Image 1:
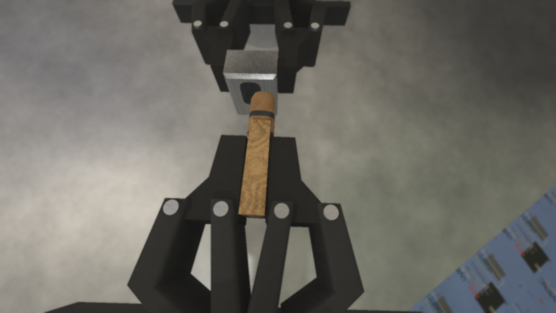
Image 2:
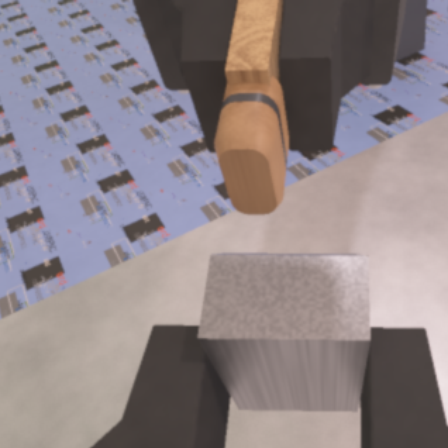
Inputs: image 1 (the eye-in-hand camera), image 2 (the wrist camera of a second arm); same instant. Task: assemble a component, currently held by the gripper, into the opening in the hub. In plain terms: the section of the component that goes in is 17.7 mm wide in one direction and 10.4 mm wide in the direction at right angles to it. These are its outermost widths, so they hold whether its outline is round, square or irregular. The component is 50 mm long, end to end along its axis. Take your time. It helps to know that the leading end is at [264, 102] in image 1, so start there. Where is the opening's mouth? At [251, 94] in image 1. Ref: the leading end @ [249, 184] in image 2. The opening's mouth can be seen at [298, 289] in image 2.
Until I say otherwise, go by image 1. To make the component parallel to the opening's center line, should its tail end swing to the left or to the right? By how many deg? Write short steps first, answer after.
Leading end at [264, 102]
30 mm back along its center line: [258, 165]
If it were straight, that would be at [259, 164]
The difference has a component of 0.8 px to the left
At about 2.52 px/mm, that's 0.8 / 2.52 = 0.3 mm
Its tail end leans asin(0.3 / 30) = 1° that way, so its leading end points to the right
Final answer: 1° right
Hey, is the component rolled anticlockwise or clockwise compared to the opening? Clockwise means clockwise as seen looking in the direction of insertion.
Clockwise
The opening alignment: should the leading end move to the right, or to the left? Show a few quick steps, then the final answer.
Leading end at [264, 102], opening at [251, 94]
Gap along the axis ≈ 14.2 mm
Pushed straight in, it lands at [266, 77]
Its miss has a component of 13.1 px to the right
Scale that way ≈ 1.99 px/mm
Offset = 13.1 / 1.99 = 6.6 mm
Final answer: Left
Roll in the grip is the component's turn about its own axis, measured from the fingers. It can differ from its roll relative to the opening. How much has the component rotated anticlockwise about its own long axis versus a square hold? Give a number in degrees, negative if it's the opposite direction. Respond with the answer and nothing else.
-1
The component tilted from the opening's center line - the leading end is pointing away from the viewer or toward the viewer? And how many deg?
2° toward
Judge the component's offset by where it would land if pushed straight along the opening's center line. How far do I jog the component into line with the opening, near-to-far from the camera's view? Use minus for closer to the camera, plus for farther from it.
+13.5 mm
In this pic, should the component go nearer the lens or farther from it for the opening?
Farther
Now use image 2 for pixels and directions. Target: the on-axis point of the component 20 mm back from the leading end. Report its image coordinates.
[260, 112]
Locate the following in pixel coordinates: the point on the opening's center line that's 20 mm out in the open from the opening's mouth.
[302, 208]
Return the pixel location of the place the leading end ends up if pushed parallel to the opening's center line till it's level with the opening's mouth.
[241, 248]
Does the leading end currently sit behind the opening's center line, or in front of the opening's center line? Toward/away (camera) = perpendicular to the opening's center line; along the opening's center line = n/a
In front
